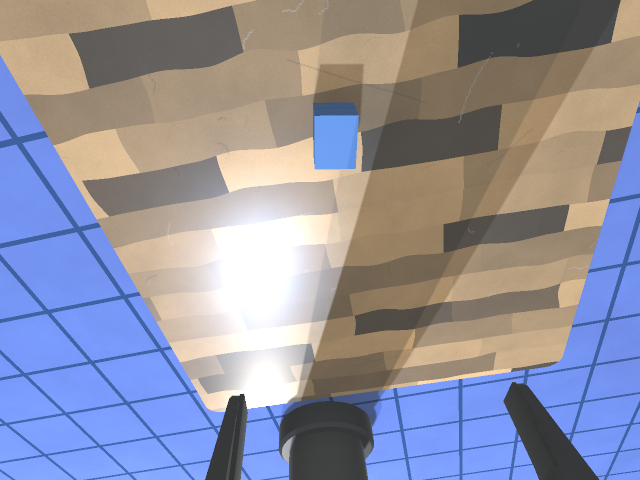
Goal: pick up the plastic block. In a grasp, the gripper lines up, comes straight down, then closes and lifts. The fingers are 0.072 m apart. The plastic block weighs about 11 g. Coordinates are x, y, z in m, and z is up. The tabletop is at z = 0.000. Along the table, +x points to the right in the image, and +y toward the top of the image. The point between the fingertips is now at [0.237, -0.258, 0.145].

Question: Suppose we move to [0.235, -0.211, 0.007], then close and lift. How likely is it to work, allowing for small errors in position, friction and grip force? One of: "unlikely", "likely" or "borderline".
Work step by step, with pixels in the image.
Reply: Open fingertips: [261, 88] and [408, 86]
Their height above the table: 0.007 m
Way in: clear.
Between the pads: nothing. They close 0.005 m to the side of it.
Answer: unlikely

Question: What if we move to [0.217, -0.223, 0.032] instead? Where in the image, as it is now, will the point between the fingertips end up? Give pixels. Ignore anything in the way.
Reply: [297, 129]

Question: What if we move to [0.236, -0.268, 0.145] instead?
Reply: [370, 418]
